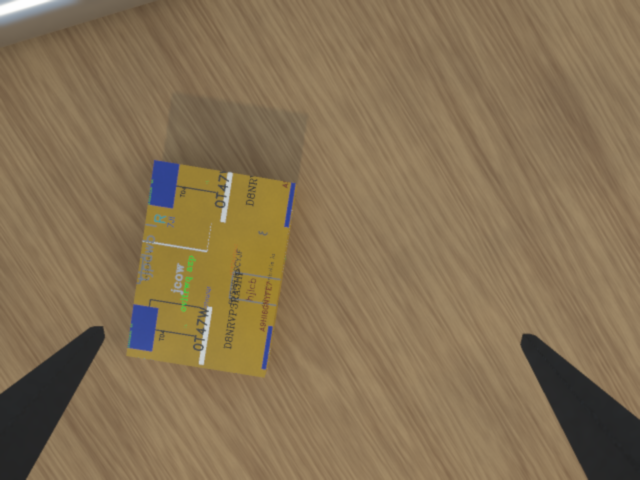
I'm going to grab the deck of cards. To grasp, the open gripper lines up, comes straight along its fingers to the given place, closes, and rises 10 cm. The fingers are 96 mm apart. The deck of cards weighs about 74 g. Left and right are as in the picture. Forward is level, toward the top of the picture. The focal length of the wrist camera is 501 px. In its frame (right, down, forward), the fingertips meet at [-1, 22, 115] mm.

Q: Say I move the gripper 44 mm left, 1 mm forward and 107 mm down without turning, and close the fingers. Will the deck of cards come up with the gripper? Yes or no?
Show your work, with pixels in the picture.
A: Open fingertips: [105, 270] and [323, 274]
Their height above the table: 14 mm
Way in: clear.
The fingers overlap it by 4 mm from their tips.
Width at the pads: 62 mm
Once gripped, the pads press on it about 10° from head-on.
Weight: about 74 g
Center of mass: [214, 268]
The pads can hold that.
Answer: Yes

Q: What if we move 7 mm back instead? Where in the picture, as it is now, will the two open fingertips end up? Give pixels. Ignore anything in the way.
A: [105, 362] and [520, 370]

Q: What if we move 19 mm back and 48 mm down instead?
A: [168, 352] and [459, 357]
